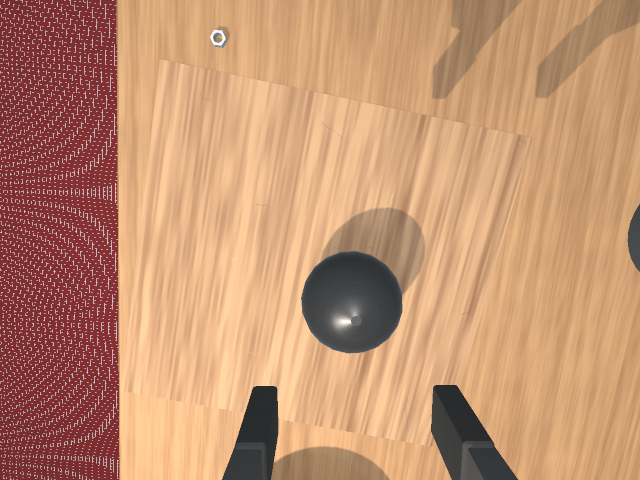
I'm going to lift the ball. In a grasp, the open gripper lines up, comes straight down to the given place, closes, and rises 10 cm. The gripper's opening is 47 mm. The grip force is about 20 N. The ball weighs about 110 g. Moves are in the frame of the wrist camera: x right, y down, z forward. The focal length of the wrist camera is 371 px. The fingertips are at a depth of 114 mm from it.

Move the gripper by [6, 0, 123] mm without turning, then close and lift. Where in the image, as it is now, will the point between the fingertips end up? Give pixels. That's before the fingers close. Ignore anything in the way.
[346, 321]

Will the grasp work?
No

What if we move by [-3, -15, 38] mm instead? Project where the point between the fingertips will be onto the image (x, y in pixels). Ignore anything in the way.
[337, 330]

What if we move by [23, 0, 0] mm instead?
[430, 409]
